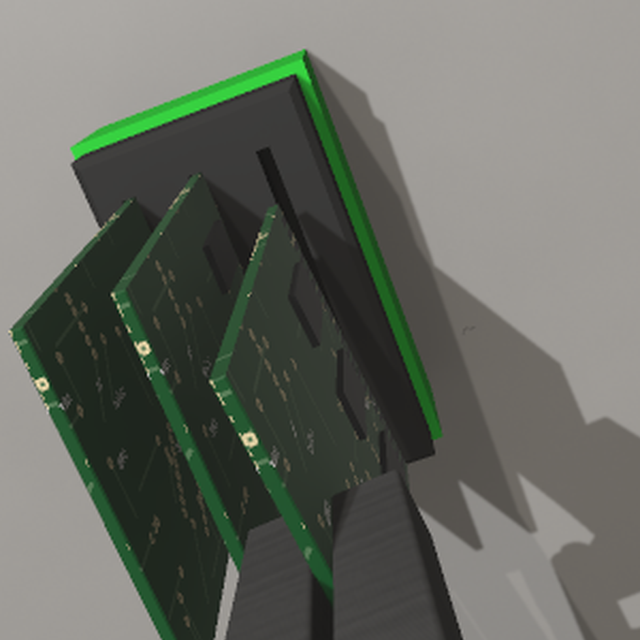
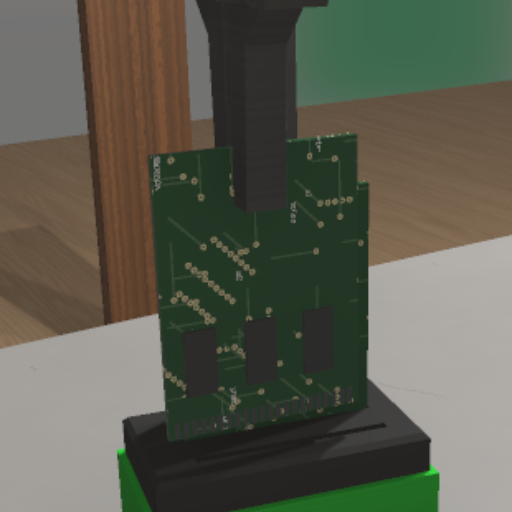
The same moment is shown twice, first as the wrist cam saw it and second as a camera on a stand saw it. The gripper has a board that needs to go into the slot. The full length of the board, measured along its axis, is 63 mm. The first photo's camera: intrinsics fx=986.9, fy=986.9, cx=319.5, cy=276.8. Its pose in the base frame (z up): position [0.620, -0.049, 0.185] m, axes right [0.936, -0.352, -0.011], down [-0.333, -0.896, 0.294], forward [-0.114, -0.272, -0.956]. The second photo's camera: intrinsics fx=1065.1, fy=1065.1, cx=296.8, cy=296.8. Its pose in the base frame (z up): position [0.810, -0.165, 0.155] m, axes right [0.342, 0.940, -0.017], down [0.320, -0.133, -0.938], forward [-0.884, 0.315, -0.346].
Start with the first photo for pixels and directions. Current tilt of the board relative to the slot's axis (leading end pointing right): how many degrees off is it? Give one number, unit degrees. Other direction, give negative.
+1.0
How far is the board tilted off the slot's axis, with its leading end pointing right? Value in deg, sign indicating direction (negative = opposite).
+1.0
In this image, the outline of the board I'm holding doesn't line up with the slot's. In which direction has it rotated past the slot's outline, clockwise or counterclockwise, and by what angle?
Counterclockwise, 4.7°.
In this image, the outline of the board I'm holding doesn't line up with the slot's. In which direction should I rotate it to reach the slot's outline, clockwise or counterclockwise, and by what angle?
Clockwise, 4.7°.
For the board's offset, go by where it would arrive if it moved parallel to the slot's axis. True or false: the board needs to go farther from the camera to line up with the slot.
False
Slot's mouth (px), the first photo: (317, 288)
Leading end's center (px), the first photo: (340, 341)
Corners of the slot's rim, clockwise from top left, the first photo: (255, 151), (269, 146), (374, 414), (361, 418)
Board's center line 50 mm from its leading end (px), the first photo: (335, 517)
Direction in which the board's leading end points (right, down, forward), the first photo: [0.03, -0.30, 0.95]
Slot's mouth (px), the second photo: (293, 442)
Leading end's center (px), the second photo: (266, 419)
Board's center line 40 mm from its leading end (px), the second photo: (260, 250)
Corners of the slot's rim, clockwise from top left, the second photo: (194, 458), (383, 422), (387, 426), (196, 462)
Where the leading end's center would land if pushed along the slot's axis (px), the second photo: (267, 449)
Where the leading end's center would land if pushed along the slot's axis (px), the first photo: (339, 324)
